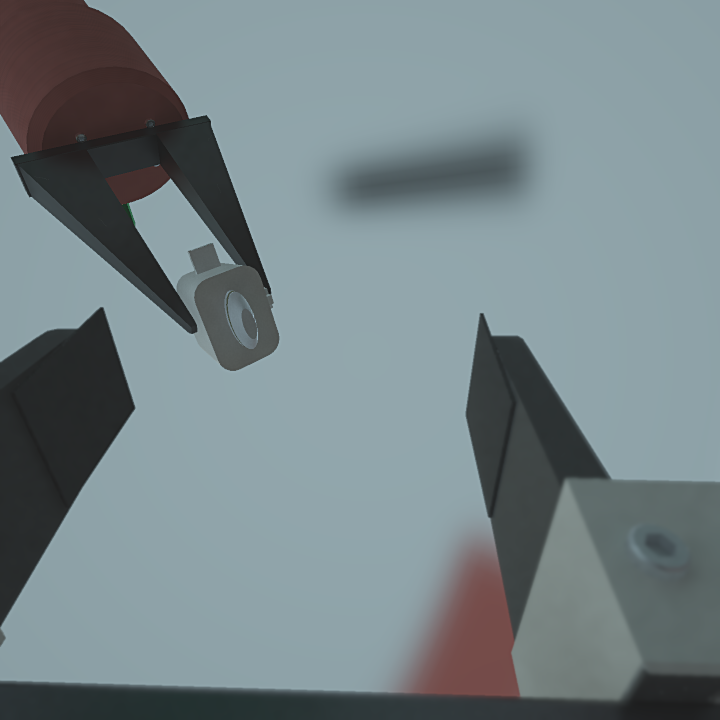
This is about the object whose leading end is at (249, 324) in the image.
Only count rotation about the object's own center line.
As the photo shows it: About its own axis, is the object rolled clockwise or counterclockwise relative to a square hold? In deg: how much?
0°

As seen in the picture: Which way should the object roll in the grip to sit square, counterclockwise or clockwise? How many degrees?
0°

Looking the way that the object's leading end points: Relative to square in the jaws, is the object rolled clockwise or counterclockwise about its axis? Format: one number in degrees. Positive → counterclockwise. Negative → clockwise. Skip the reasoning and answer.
0

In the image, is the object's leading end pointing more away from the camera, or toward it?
toward
